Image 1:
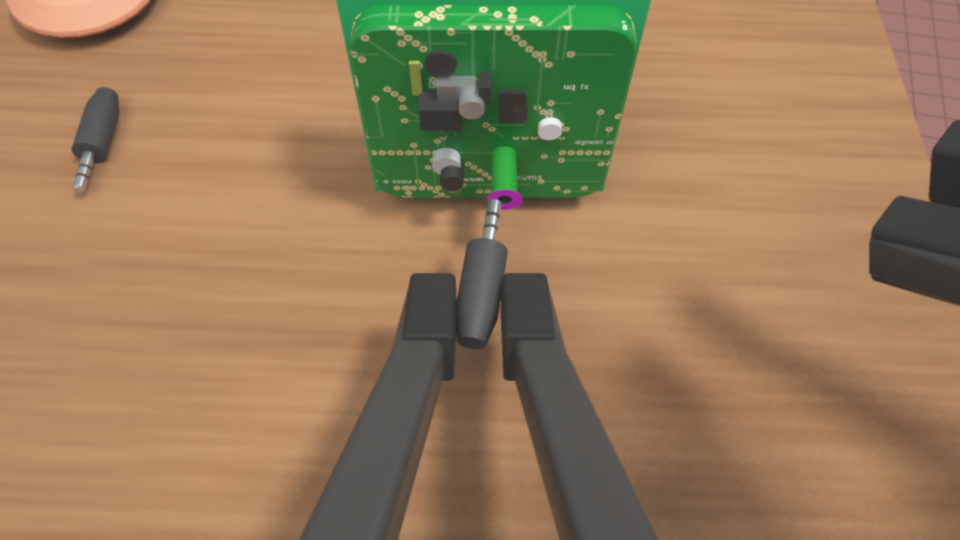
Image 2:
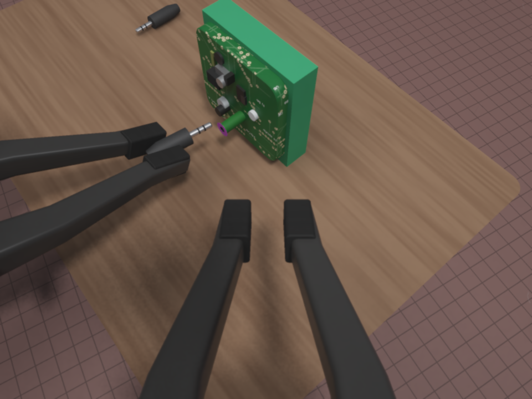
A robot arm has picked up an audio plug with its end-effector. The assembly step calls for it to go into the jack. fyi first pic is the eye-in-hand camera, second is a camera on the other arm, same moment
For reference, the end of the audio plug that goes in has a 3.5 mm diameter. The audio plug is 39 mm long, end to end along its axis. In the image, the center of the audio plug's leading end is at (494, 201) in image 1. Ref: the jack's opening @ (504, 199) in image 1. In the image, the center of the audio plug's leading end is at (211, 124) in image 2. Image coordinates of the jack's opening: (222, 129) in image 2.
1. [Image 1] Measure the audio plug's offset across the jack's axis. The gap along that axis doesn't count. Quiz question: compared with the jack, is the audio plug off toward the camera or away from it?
Toward it
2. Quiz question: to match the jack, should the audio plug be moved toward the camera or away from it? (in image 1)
Away from it
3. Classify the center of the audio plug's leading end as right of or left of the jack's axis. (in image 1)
Left
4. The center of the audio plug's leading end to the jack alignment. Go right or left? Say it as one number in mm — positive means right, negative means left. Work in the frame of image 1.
3
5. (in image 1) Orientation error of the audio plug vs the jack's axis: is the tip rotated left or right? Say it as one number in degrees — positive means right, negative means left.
8
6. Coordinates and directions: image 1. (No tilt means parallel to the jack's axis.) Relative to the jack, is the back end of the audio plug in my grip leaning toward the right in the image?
No
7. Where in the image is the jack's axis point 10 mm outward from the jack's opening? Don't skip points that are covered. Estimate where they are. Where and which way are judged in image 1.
(505, 232)
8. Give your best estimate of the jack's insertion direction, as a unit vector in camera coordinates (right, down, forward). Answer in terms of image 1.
[0.00, -0.87, 0.50]
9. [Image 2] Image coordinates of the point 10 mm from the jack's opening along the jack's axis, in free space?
(208, 138)
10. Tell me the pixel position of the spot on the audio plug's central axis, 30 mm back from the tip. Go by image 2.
(163, 149)
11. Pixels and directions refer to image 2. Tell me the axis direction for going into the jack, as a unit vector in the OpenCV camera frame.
[0.74, -0.59, 0.32]
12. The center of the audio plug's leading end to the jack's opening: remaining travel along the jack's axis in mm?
5 mm
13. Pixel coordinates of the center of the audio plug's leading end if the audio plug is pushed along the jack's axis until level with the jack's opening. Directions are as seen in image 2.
(218, 119)
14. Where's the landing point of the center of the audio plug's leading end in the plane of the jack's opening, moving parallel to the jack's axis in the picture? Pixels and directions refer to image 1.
(494, 185)
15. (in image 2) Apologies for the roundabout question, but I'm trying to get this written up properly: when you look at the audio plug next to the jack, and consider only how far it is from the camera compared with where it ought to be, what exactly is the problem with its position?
It's too close to the camera
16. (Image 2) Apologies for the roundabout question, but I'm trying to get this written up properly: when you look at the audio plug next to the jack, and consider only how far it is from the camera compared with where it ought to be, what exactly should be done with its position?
Move it farther from the camera
